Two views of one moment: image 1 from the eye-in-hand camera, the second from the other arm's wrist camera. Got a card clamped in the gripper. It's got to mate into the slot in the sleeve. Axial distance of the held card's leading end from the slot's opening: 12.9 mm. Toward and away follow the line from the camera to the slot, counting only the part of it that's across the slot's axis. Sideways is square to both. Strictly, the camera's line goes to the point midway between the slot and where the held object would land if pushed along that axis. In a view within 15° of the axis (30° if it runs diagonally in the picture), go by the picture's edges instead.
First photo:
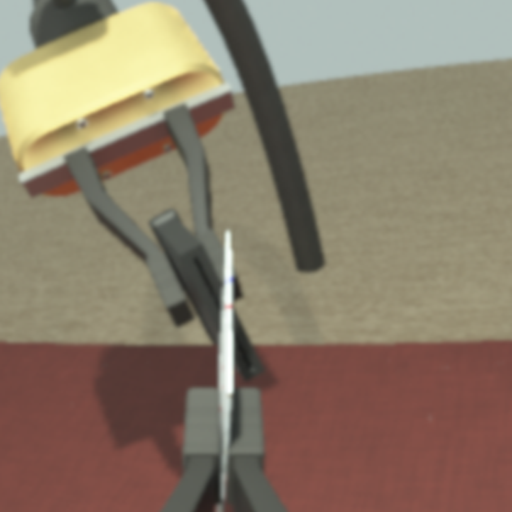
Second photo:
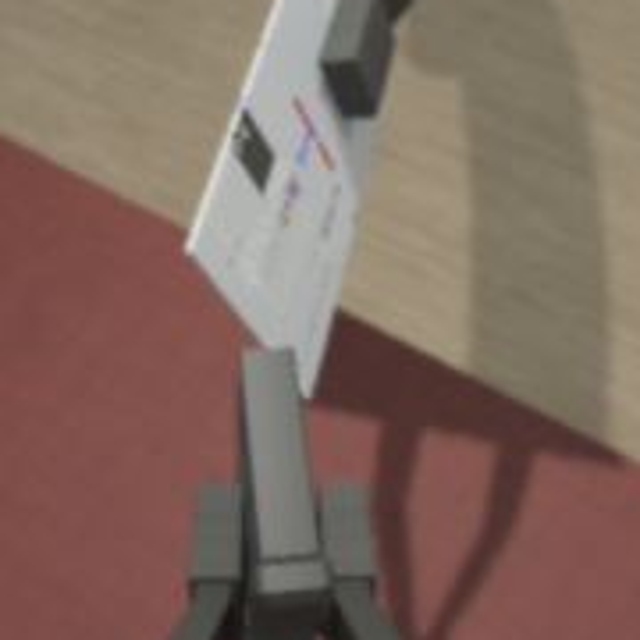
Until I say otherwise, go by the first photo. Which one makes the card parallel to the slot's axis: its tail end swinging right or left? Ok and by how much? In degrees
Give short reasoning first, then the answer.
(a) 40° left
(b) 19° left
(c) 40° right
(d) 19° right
Tip at [224, 302]
50 mm back along its center line: [224, 390]
If it were straight, that would be at [282, 371]
The difference has a component of 57.1 px left
At about 3.51 px/mm, that's 57.1 / 3.51 = 16.3 mm
Its tail end leans asin(16.3 / 50) = 19° that way, so its tip points right
Answer: d
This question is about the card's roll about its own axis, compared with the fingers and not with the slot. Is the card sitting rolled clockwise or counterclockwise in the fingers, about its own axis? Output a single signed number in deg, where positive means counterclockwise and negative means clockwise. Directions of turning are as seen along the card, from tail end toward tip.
-3
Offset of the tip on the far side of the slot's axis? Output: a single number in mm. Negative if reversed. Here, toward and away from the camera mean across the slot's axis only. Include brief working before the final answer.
The first photo: tip at [224, 302], slot at [225, 317]
The second photo: tip at [253, 335], slot at [260, 428]
Let g be the gap along the axis, d the offset away from the first photo's camera, and s the offset to the right in the first photo
s ≈ 3.0 mm
In the first photo it looks -4.1 mm out along the axis: 0.53 g + 0.85 d - 0.01 s = -4.1
In the second photo it looks 17.3 mm out along the axis: 0.91 g - 0.4 d + 0.11 s = 17.3
Solving: g = 13.0 mm, d = -12.9 mm
Answer: -12.9
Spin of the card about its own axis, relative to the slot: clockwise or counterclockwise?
Clockwise
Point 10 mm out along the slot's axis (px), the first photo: [234, 328]
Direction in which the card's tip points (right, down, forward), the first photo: [-0.01, -0.44, 0.90]
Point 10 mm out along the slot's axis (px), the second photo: [255, 382]
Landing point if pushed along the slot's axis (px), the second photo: [260, 397]
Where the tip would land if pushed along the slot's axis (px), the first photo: [212, 288]
